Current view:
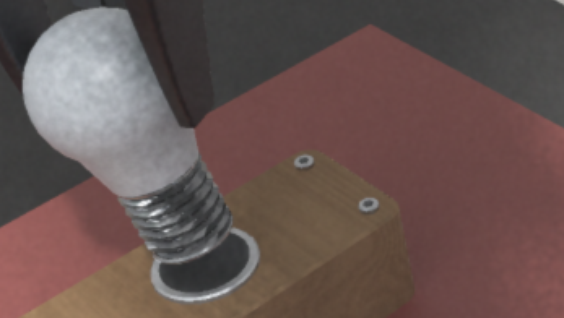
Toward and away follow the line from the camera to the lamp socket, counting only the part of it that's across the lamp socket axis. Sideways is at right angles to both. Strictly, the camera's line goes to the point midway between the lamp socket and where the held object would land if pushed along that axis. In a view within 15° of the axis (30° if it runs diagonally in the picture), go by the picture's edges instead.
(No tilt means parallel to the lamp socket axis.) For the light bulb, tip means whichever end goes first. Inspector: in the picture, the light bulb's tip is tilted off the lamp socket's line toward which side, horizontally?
Right
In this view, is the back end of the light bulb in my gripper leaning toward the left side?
Yes
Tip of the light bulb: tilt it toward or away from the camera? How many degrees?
Away, 8°
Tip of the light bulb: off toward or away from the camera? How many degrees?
Toward, 8°
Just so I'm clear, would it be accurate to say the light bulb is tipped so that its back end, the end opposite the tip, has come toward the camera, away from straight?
No
